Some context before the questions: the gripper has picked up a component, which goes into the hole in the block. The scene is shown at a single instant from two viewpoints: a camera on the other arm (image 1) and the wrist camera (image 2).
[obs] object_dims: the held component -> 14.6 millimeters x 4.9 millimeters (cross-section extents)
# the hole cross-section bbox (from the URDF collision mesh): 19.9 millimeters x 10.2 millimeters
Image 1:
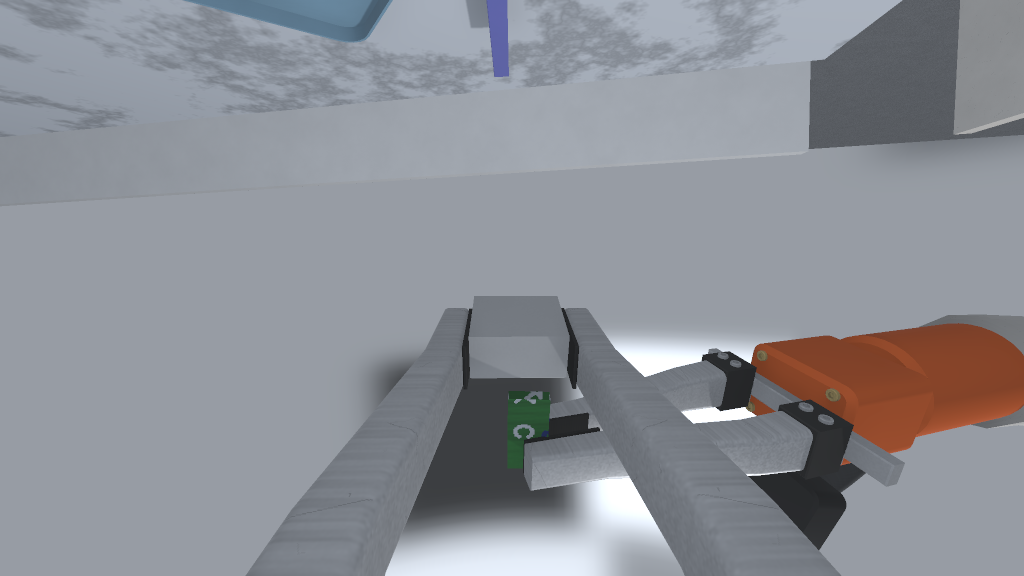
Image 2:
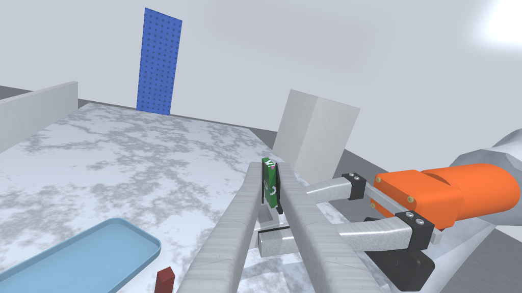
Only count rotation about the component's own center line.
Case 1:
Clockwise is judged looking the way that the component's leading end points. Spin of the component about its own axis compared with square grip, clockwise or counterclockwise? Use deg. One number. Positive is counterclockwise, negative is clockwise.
17
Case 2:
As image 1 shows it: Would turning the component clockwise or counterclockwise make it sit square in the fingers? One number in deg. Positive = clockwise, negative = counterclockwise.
-17
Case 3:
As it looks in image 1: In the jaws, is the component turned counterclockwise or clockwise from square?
clockwise
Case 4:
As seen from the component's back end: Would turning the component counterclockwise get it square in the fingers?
no
